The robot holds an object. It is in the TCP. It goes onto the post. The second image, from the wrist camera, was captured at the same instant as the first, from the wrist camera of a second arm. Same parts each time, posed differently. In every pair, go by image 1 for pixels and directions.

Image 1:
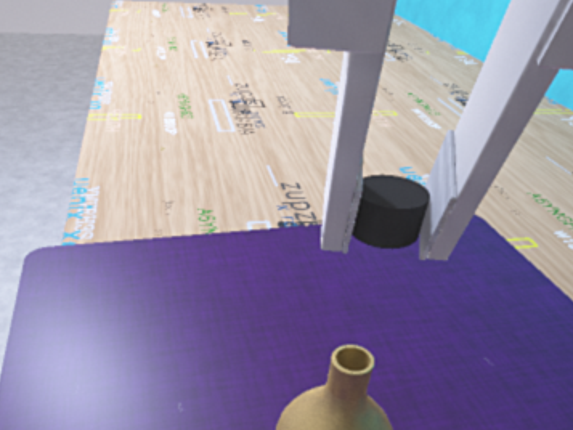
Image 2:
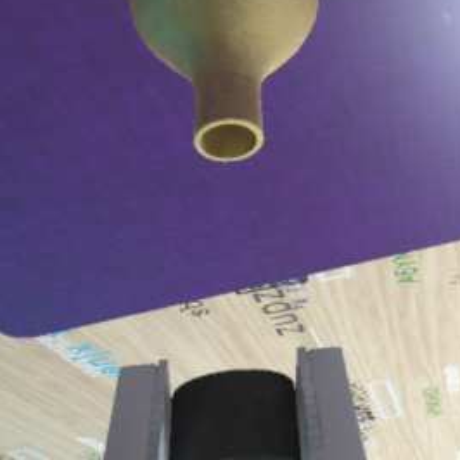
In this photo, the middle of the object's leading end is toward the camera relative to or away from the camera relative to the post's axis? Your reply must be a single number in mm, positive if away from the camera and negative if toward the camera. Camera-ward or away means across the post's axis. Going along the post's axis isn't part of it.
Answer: 0
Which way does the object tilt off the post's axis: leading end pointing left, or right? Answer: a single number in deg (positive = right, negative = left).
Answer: 0
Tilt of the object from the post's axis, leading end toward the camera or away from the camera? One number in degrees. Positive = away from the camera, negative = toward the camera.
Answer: 0
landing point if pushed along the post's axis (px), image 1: (353, 358)
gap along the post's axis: 54 mm

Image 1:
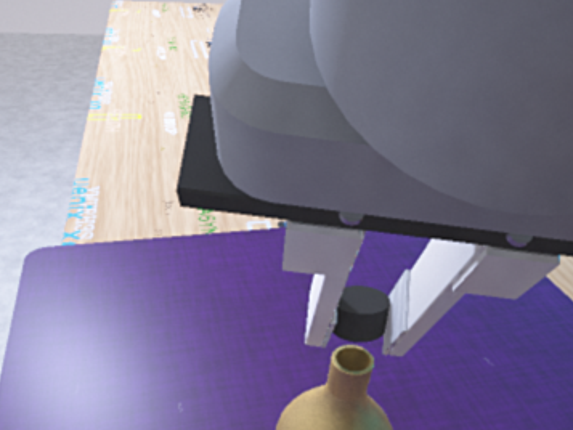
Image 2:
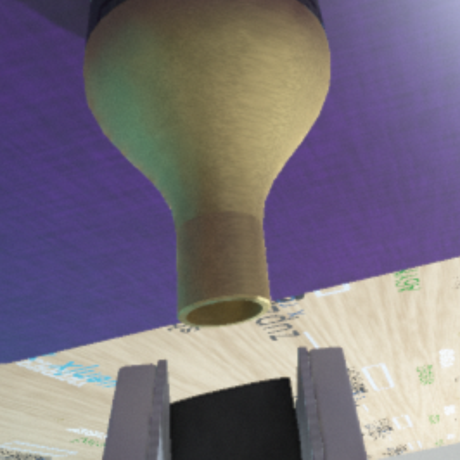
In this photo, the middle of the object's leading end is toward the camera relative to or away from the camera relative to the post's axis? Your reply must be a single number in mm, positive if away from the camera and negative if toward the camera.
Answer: +6
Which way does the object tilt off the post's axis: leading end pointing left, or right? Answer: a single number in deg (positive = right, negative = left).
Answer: +5
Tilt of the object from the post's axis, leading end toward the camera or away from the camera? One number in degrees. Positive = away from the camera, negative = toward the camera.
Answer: -7
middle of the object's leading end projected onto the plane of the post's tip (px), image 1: (352, 348)
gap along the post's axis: 11 mm

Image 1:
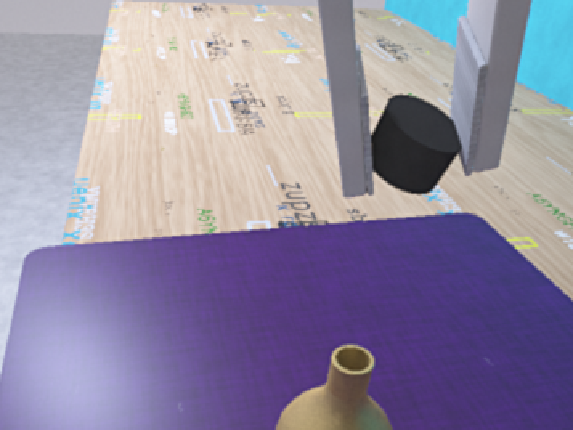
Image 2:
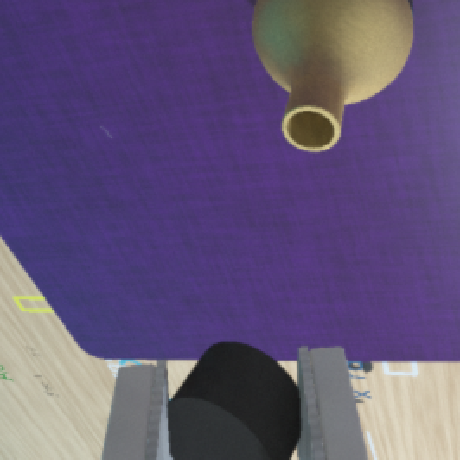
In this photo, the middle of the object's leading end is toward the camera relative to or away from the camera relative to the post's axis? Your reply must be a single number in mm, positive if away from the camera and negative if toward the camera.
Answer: -3
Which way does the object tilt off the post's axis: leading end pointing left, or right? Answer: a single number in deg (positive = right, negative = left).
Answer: -18
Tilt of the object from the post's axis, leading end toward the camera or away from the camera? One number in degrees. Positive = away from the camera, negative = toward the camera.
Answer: +8
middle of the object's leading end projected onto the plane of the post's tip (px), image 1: (353, 364)
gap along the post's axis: 73 mm

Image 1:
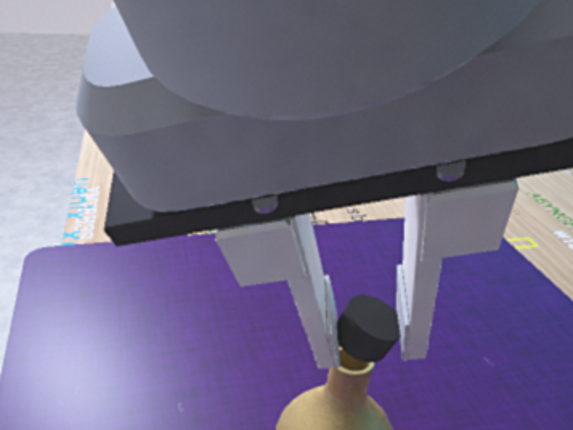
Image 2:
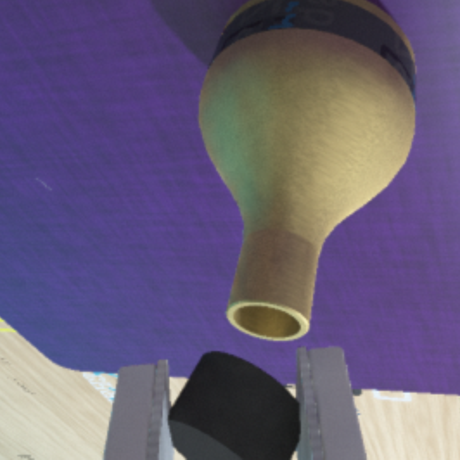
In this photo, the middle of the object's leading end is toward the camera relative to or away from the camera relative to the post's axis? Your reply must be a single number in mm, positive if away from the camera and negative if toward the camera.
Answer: -5
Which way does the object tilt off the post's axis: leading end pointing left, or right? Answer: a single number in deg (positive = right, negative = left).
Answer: -18
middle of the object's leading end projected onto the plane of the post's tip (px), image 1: (353, 367)
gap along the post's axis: 14 mm
